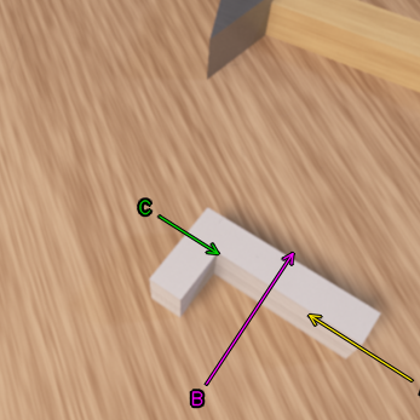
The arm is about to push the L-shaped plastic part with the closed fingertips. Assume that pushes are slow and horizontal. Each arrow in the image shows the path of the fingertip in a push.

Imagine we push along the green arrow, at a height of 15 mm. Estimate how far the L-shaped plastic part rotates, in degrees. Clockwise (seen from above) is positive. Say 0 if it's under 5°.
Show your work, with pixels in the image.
The push goes from (159, 216) to (217, 253).
In the image, it goes mostly right.
The center of mass is at (253, 280).
The push's line passes through the center of mass.
Pushing right, through the center of mass, slides it with almost no turn.
Answer: 0
